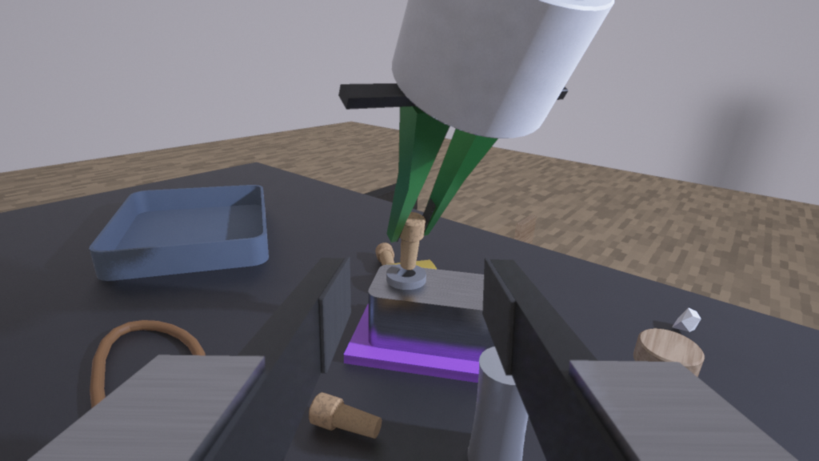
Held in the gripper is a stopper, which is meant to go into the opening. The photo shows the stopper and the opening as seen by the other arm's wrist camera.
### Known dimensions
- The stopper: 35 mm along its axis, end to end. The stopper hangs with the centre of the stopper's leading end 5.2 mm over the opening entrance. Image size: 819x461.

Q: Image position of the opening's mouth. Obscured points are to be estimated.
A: [406, 272]

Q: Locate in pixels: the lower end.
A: [407, 265]

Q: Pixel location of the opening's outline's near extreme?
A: [406, 277]

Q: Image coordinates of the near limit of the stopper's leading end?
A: [407, 269]

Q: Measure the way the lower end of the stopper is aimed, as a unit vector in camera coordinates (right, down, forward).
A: [-0.08, 0.84, 0.53]

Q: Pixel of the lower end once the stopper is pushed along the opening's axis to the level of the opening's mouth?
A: [407, 272]

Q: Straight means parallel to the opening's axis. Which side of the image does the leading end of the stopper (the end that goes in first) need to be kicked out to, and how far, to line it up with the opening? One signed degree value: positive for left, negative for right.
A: -2°

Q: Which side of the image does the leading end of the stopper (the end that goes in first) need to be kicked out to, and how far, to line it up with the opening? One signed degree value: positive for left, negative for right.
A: -2°

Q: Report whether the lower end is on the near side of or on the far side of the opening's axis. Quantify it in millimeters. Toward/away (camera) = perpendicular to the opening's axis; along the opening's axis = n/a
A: 0 mm

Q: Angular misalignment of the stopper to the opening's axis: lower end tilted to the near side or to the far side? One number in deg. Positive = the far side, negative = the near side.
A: +9

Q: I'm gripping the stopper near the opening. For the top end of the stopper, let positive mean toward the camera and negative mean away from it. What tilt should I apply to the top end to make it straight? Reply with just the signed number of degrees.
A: -9
